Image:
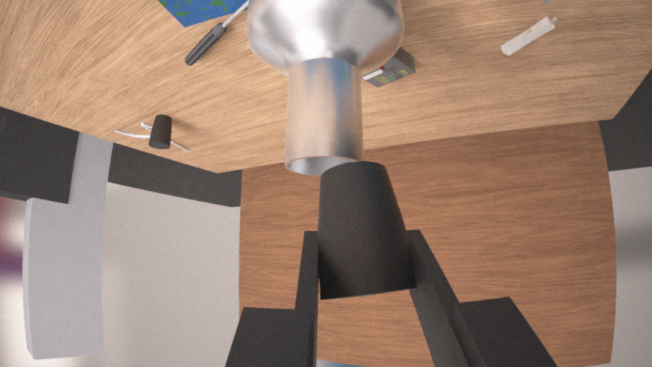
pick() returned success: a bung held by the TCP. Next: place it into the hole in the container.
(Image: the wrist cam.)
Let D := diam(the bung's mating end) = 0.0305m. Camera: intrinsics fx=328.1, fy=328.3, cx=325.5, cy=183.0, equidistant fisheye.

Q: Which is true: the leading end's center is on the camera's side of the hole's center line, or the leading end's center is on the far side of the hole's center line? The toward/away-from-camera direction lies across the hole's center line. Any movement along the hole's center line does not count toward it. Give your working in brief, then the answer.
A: Leading end at (353, 175), hole at (324, 167)
Gap along the axis ≈ 8.2 mm
Pushed straight in, it lands at (353, 153)
Its miss has a component of 13.0 px towards the camera
Scale that way ≈ 0.69 px/mm
Offset = 13.0 / 0.69 = 18.8 mm
So: Camera's side
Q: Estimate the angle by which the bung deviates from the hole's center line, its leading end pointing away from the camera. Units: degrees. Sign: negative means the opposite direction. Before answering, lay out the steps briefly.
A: If it were straight, the bung would be seen about 77° from end-on
It's seen about 68° from end-on
Its rear end leans 77 - 68 = 9° towards the camera, so its leading end points away from the camera
So: 9
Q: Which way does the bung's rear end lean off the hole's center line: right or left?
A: Right
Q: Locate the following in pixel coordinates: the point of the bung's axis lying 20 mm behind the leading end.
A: (360, 228)
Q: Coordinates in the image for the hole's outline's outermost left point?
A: (288, 167)
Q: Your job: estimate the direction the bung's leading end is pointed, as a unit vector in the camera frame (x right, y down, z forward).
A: [-0.10, -0.93, 0.36]
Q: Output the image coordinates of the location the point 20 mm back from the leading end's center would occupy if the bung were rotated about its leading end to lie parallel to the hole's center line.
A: (354, 230)
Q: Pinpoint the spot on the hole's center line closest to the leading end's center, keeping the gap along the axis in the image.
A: (324, 185)
